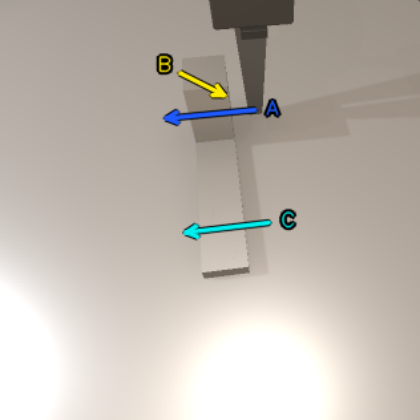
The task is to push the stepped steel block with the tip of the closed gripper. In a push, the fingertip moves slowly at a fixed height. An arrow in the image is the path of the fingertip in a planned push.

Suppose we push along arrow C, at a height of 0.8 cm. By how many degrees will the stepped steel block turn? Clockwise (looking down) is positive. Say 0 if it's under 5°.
27

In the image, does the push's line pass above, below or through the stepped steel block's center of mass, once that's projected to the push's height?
Below it

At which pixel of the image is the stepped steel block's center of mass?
[213, 136]

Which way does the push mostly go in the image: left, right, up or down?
left
